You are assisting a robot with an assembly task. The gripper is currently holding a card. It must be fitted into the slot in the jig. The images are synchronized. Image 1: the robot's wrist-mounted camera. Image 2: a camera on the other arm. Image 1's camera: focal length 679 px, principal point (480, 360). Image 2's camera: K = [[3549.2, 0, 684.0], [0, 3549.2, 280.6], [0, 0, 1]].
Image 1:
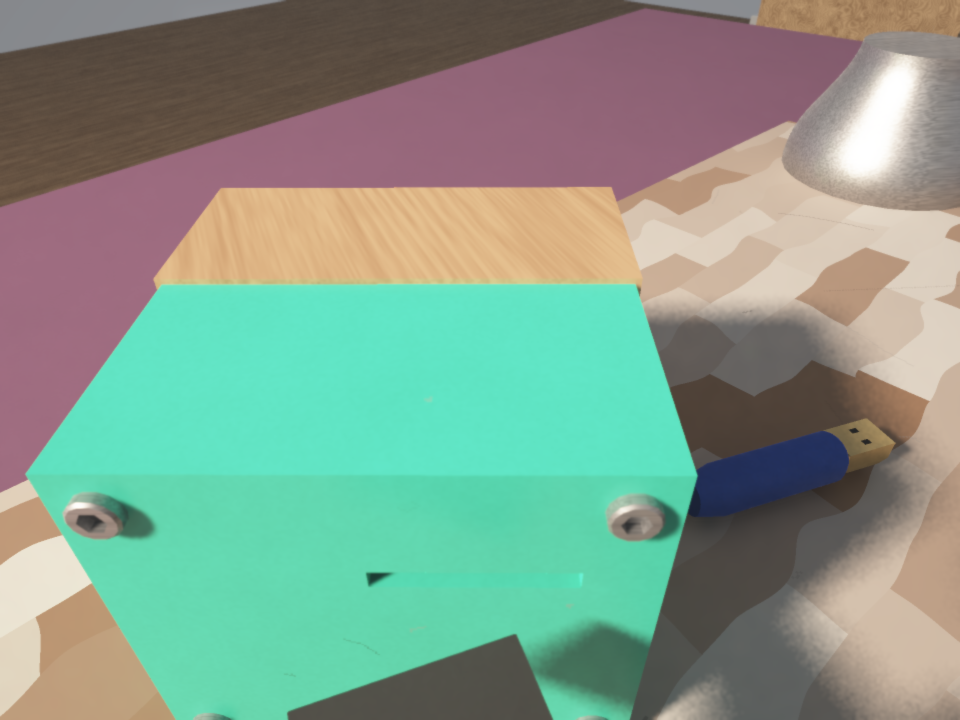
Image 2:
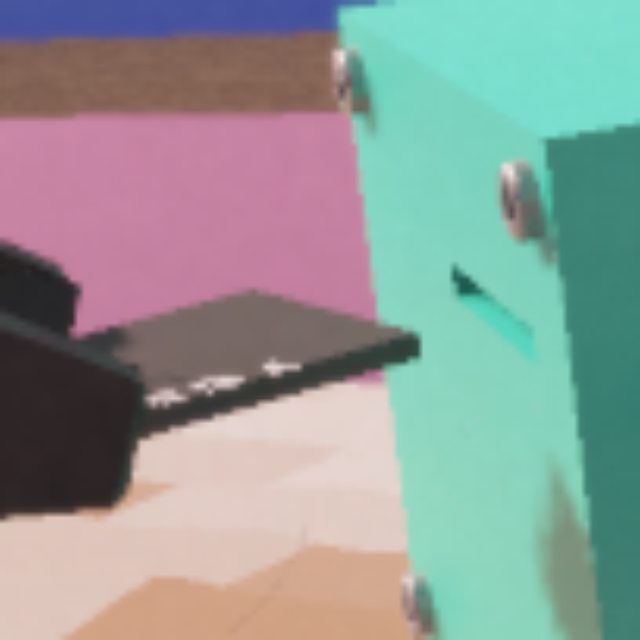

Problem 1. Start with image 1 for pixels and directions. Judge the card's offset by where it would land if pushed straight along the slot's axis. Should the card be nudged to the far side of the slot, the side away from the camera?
No
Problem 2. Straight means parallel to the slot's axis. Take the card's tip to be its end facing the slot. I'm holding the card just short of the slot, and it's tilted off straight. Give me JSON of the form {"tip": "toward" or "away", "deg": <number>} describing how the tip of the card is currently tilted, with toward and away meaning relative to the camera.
{"tip": "away", "deg": 2}
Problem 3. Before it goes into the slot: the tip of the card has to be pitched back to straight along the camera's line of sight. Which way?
Toward the lens
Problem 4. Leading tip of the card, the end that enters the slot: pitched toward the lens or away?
Away
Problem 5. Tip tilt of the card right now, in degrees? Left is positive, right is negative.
+20°
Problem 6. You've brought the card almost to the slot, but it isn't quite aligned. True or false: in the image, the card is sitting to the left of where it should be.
True
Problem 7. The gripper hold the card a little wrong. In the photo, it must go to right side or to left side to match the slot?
Right side
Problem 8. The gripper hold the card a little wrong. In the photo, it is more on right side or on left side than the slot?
Left side
